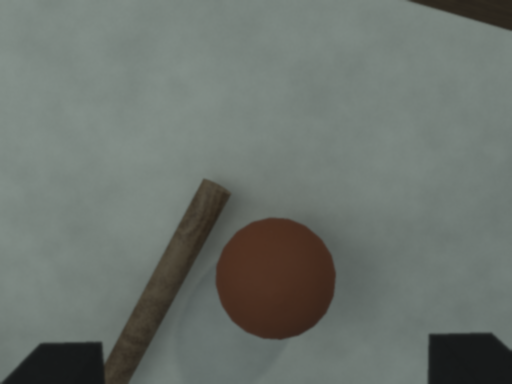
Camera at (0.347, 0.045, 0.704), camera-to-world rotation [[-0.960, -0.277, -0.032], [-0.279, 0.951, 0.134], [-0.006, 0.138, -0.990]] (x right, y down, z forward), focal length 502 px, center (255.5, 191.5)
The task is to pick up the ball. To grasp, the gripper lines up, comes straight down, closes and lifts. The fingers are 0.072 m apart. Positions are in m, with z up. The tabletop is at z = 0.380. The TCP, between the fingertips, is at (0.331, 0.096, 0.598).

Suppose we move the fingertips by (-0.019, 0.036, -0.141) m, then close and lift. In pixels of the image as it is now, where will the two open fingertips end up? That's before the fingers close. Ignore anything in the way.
(207, 306) and (347, 303)

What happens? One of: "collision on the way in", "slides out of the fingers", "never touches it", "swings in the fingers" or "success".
never touches it
